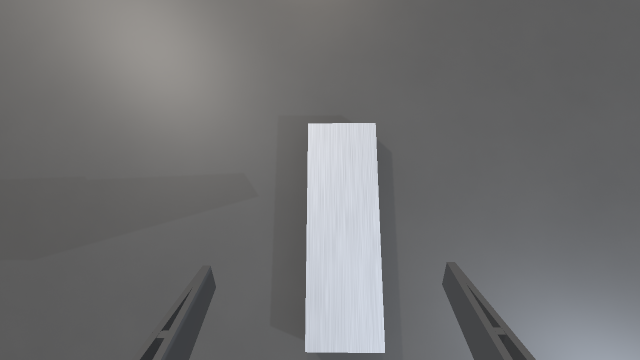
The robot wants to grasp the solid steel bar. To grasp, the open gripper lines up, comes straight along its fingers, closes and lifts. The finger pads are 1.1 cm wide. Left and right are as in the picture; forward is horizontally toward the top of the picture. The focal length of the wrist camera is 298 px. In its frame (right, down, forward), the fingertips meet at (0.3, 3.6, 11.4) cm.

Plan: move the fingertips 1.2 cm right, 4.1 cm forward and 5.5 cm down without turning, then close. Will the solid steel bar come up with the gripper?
No
